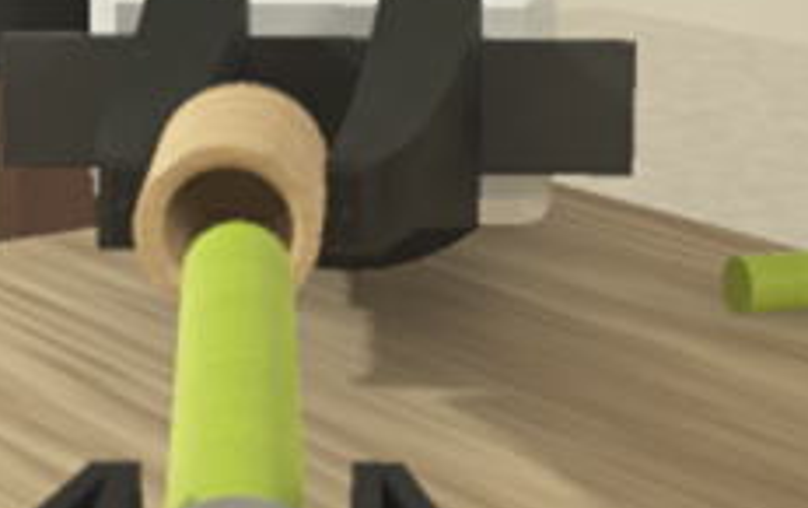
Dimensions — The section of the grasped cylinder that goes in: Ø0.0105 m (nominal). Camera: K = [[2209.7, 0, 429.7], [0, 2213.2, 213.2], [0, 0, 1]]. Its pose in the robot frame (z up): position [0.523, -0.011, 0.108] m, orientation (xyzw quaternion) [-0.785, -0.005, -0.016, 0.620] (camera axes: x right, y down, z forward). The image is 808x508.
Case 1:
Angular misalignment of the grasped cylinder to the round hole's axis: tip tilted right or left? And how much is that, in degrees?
4 degrees left
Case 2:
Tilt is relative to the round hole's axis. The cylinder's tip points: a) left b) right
a
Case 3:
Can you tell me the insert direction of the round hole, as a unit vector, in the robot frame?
[0.00, 1.00, 0.09]
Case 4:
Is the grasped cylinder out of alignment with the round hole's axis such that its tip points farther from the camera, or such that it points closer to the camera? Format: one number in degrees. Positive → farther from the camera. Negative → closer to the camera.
1
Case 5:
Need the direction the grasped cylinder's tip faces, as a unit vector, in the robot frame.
[-0.07, 0.99, 0.08]
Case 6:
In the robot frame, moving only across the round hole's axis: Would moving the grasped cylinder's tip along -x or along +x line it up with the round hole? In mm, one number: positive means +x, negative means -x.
-2.0
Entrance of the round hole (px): (227, 232)
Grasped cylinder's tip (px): (237, 274)
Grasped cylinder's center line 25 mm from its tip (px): (237, 372)
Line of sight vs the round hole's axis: 19 degrees
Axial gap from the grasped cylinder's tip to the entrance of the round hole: 12.0 mm
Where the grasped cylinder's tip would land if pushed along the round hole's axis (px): (246, 233)
